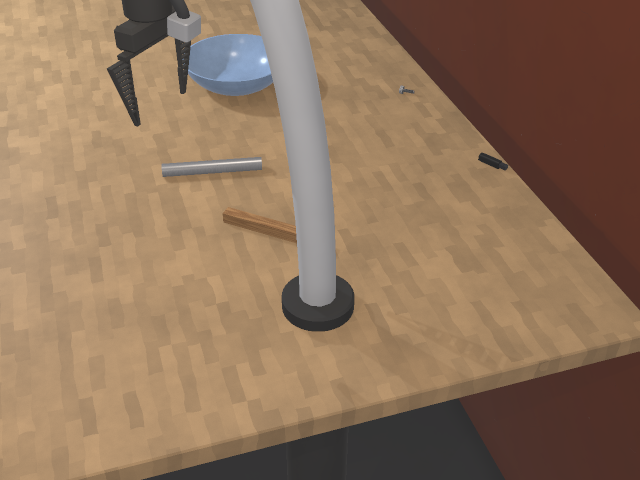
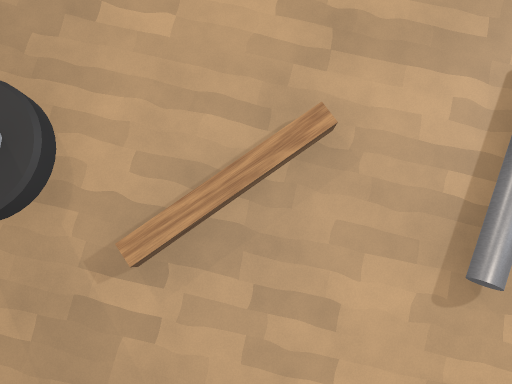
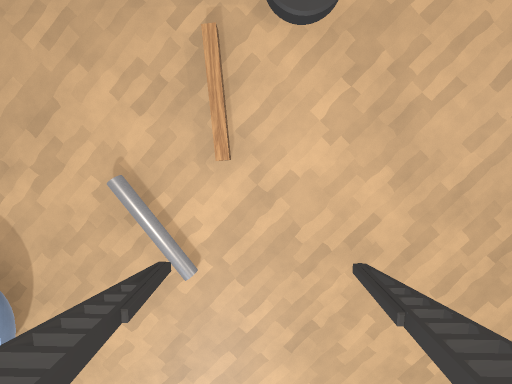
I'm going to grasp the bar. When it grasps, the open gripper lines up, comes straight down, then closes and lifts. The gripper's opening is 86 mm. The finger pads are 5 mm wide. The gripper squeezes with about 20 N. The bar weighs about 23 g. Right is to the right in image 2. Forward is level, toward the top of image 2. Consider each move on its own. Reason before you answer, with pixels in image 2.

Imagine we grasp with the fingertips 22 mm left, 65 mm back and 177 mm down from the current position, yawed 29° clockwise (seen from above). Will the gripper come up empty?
Open fingertips: (323, 52) and (332, 182)
Their height above the table: 8 mm
Way in: clear.
The fingers overlap it by 8 mm from their tips.
They meet a corner or a slope.
That's too steep for friction to hold.
Answer: Yes.

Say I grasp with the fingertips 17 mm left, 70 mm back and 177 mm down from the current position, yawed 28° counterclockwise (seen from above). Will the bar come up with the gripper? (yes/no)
Open fingertips: (277, 89) and (397, 157)
Their height above the table: 9 mm
Way in: clear.
The fingers overlap it by 7 mm from their tips.
They only catch its edge, so the first finger pushes it aside.
Answer: no

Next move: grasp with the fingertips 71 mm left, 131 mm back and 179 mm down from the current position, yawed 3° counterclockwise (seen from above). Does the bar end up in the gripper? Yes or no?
Open fingertips: (211, 163) and (289, 281)
Their height above the table: 6 mm
Way in: clear.
The fingers overlap it by 10 mm from their tips.
Width at the pads: 16 mm
Once gripped, the pads press on it head-on.
Weight: about 23 g
Center of mass: (230, 183), 3 mm horizontally from the middle of where it's gripped
The pads can hold that.
Answer: Yes

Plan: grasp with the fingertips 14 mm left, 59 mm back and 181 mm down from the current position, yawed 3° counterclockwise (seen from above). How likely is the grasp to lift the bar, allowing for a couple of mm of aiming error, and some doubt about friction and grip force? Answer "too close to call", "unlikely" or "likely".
Open fingertips: (301, 57) and (379, 163)
Their height above the table: 4 mm
Way in: clear.
Between the pads: nothing. They close 8 mm to the side of it.
Answer: unlikely

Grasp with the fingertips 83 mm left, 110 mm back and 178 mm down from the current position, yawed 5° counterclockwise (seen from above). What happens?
Open fingertips: (191, 131) and (272, 244)
Their height above the table: 7 mm
Way in: clear.
The fingers overlap it by 9 mm from their tips.
Width at the pads: 15 mm
Once gripped, the pads press on it head-on.
Weight: about 23 g
Center of mass: (230, 183), 0 mm horizontally from the middle of where it's gripped
The pads can hold that.
Answer: It's held firmly, and lifts cleanly.

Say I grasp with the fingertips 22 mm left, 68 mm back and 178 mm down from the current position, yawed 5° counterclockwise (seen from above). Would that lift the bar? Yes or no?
Open fingertips: (286, 67) and (370, 174)
Their height above the table: 8 mm
Way in: clear.
The fingers overlap it by 8 mm from their tips.
Width at the pads: 16 mm
Once gripped, the pads press on it head-on.
Weight: about 23 g
Center of mass: (230, 183), 74 mm horizontally from the middle of where it's gripped
The pads can hold that.
Answer: Yes
